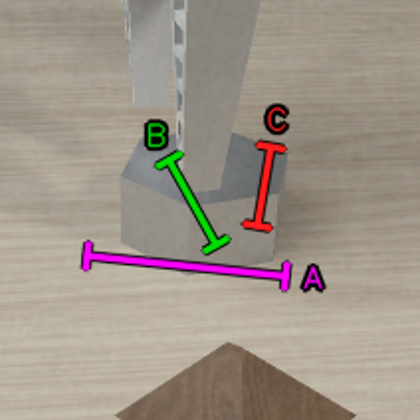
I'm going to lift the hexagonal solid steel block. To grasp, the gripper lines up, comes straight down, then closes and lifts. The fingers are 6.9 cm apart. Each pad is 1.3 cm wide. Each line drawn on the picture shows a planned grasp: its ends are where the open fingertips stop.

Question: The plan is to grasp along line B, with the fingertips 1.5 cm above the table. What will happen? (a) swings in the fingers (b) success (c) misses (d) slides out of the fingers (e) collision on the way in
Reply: b
